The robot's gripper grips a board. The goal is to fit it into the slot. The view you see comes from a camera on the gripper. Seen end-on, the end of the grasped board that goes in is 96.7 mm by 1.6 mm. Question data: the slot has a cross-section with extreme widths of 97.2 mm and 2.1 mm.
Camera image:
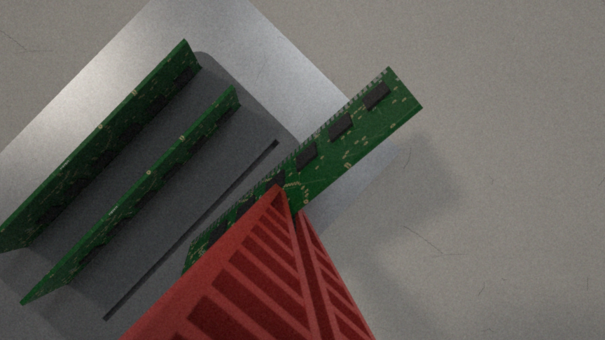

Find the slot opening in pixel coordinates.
(191, 230)
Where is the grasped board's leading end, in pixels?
(281, 163)
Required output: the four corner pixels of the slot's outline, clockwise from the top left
(272, 142), (275, 146), (109, 318), (105, 314)
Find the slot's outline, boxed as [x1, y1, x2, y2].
[105, 142, 275, 318]
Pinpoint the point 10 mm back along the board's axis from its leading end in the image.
(281, 176)
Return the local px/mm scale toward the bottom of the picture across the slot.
2.6
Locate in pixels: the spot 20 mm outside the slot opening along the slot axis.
(182, 235)
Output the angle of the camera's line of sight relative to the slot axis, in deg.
10
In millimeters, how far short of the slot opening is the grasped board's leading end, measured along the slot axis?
Can't tell exactly from nearly end-on: about 4 to 24 mm. A look from the side would settle it.
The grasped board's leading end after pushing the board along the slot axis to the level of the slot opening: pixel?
(279, 166)
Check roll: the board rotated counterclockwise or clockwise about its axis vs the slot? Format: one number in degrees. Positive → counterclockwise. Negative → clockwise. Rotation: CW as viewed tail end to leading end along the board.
-1
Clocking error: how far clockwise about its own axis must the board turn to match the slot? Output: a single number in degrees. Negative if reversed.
-1
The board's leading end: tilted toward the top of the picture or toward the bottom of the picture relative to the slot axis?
up
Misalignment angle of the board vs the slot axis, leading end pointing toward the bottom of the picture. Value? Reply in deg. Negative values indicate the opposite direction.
-28
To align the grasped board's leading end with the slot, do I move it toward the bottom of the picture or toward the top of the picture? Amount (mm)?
25.1 mm down
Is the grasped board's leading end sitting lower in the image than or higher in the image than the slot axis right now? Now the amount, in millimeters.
25.1 mm higher
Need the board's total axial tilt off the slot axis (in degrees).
28
